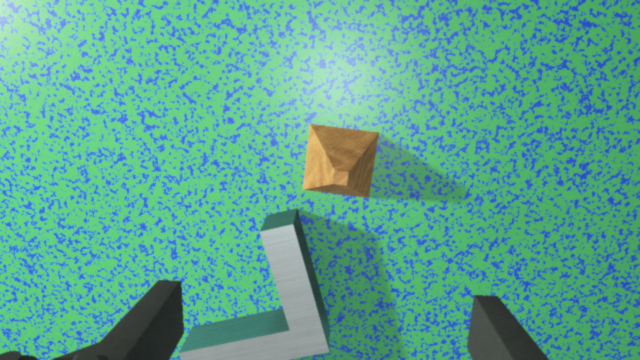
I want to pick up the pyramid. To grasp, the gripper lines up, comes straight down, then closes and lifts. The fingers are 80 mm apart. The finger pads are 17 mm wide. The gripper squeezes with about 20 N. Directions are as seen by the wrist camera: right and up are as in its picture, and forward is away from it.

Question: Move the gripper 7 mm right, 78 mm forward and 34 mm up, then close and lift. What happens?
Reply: It's held firmly, and lifts cleanly.
